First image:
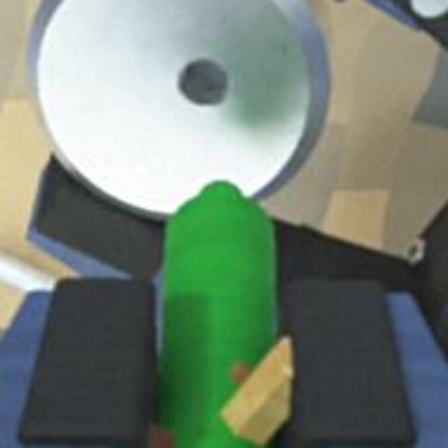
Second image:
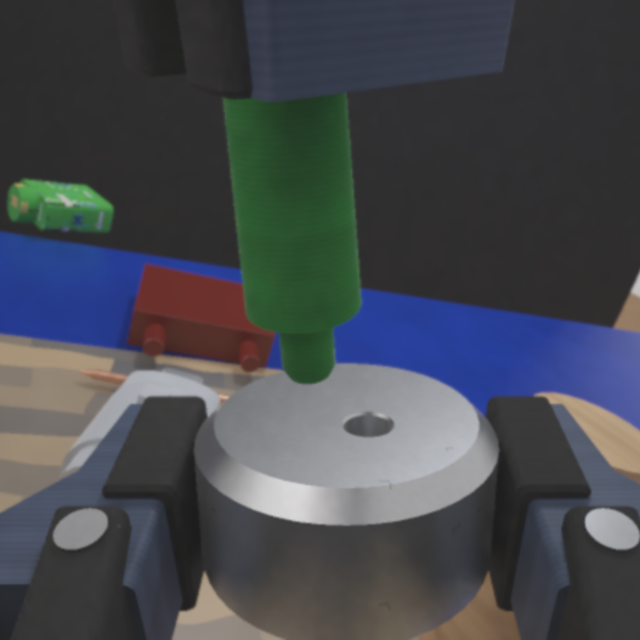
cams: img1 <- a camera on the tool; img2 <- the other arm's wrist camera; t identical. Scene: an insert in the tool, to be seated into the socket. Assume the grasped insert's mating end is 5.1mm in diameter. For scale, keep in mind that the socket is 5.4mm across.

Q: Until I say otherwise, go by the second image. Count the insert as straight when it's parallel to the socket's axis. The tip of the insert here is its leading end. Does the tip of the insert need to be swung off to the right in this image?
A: No.
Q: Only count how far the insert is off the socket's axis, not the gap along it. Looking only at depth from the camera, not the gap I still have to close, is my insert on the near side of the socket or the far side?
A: It's on the near side.
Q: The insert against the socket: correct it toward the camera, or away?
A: away
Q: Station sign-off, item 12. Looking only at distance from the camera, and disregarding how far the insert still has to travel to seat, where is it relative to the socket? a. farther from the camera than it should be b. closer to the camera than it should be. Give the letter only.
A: b
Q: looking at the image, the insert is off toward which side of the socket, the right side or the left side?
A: the left side
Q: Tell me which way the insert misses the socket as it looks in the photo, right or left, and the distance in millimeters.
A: Left, 6.0 millimeters
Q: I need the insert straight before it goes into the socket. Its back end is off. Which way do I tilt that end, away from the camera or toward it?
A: Away from the camera.
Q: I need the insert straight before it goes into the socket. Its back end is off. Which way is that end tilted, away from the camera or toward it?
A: Toward the camera.
